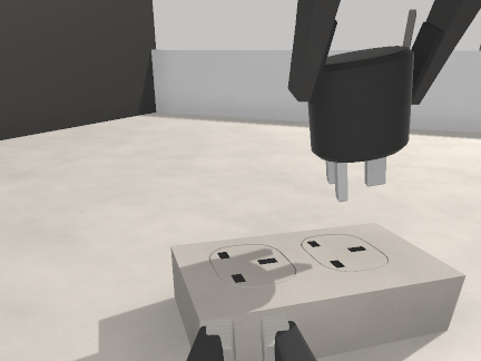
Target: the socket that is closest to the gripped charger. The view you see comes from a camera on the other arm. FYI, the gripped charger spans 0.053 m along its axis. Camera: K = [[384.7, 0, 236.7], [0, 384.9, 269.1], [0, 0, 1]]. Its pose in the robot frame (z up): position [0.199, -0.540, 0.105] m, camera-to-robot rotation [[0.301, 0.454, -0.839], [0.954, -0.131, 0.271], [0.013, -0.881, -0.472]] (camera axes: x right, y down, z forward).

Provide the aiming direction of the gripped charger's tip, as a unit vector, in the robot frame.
[0.00, 0.19, -0.98]

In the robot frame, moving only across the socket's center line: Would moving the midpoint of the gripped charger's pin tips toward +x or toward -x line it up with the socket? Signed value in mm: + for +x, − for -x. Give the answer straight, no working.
5.8

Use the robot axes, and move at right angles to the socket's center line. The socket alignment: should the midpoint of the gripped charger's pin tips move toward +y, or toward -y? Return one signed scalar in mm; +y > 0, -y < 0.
-6.7

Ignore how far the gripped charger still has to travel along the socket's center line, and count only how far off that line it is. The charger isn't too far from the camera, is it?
Yes, it is.

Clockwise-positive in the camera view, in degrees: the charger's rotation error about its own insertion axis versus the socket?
19°

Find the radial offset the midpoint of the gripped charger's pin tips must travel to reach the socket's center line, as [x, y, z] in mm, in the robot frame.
[5.8, -6.7, 0.0]

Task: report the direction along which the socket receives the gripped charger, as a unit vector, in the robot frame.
[0.00, 0.00, -1.00]

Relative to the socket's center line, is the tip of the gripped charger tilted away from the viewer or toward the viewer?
Away

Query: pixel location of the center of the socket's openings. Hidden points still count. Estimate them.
(342, 251)

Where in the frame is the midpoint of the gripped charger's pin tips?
(358, 186)

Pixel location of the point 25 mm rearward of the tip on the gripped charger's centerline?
(357, 129)

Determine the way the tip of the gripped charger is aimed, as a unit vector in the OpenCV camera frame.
[0.17, 0.84, 0.52]

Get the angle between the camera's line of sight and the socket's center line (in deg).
66°

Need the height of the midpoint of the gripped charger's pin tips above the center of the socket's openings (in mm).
28.4 mm

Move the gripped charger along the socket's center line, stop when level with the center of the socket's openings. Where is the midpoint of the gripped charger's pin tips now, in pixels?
(348, 244)
